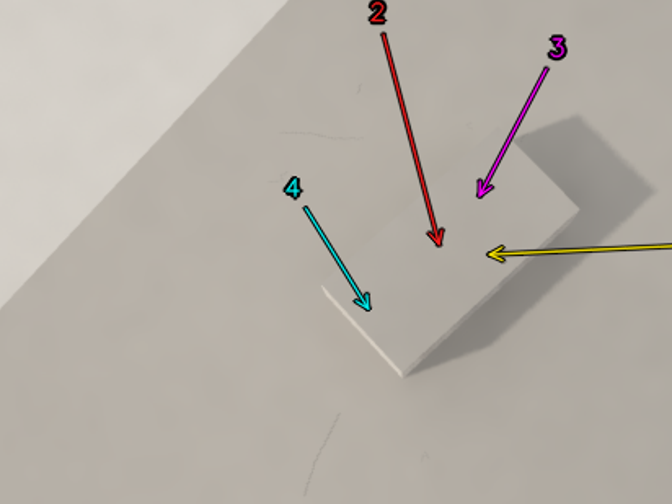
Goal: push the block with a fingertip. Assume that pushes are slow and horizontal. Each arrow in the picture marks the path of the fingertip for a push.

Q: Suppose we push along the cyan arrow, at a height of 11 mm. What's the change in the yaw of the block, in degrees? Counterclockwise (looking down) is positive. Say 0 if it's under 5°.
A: 32
